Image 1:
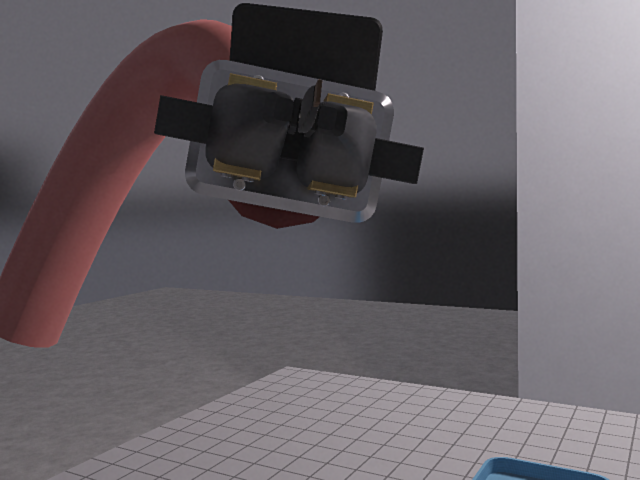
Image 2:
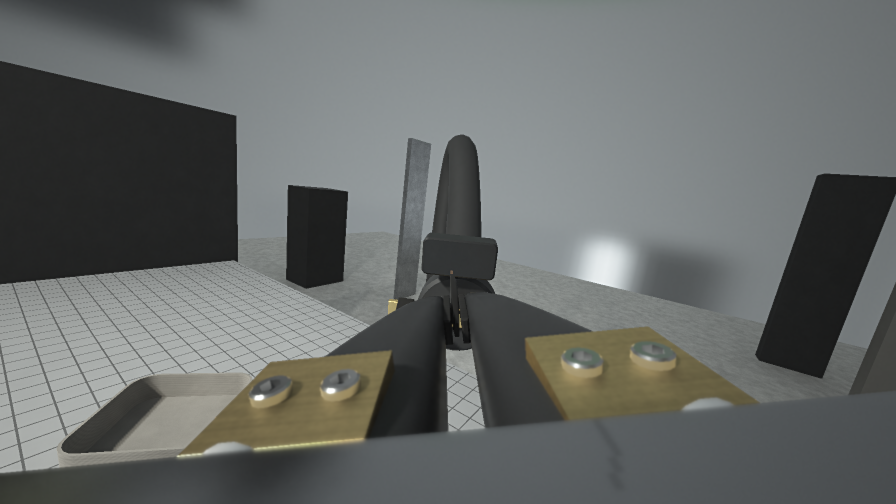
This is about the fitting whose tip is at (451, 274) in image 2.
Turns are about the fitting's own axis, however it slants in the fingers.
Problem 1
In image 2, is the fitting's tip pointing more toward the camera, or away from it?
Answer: away

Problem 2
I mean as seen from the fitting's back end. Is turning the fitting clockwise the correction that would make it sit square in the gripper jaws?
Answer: no
